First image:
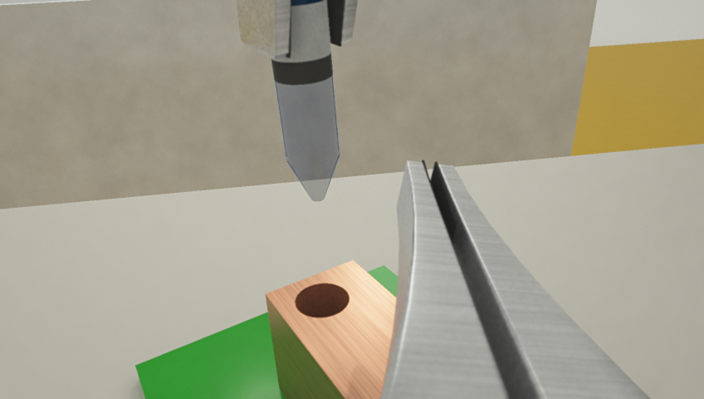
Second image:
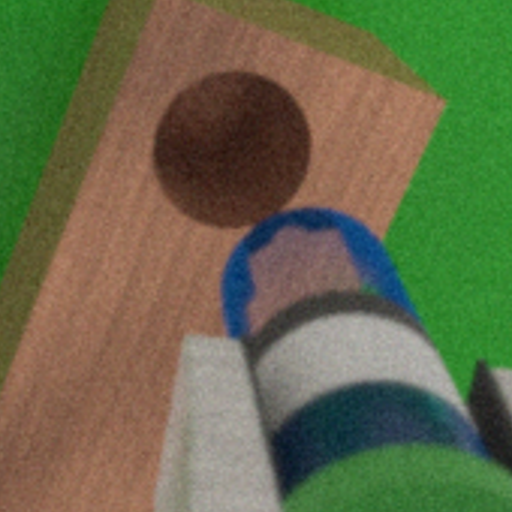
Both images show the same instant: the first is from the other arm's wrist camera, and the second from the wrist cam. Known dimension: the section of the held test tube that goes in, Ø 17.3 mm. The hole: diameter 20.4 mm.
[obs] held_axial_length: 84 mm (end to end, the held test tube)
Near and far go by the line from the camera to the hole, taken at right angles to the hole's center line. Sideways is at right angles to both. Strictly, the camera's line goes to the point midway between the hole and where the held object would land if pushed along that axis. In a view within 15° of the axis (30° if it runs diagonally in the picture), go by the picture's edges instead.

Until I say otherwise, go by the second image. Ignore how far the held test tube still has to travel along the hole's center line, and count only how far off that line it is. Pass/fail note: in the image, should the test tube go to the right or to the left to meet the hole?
To the left
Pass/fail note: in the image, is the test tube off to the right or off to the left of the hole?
Off to the right
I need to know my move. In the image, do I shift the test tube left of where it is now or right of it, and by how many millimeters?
Left of it, 1 mm
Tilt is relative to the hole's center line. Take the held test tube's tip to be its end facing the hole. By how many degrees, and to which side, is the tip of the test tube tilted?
2.8° to the right
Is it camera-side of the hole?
No.
